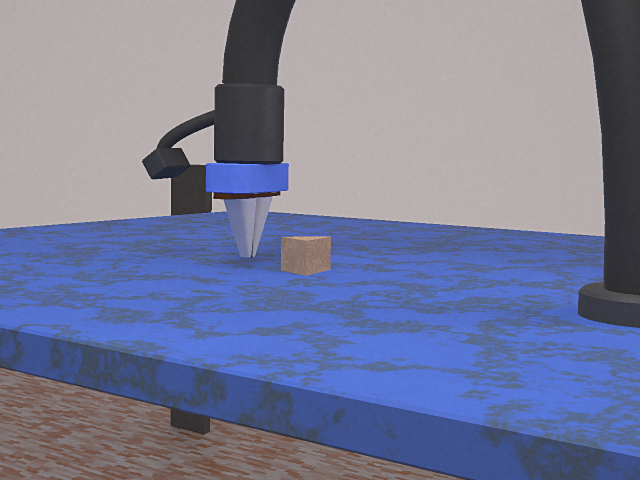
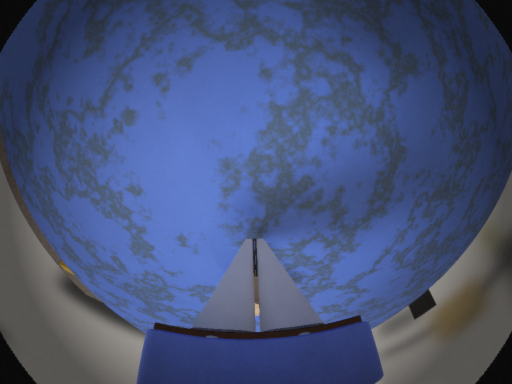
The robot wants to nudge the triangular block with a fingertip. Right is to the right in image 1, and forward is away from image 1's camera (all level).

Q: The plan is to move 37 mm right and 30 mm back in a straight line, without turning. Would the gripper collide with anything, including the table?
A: Yes
